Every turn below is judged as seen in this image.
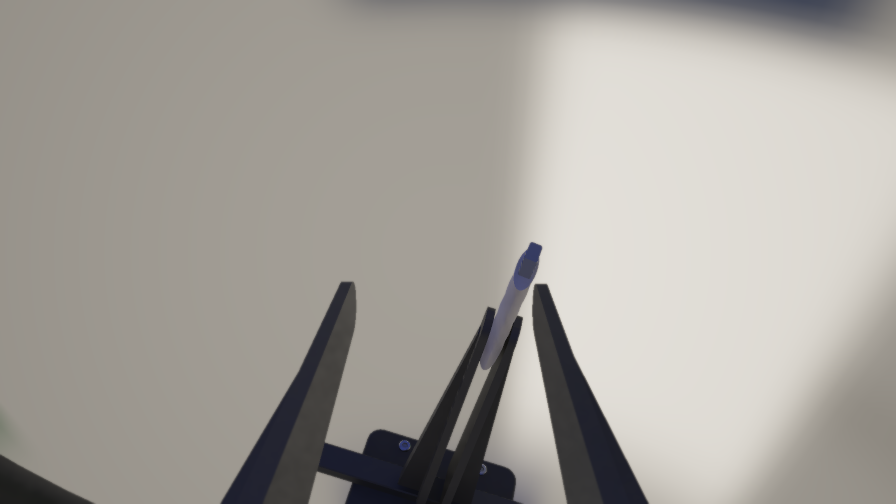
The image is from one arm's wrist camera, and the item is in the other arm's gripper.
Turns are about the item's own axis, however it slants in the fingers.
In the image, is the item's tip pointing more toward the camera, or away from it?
toward
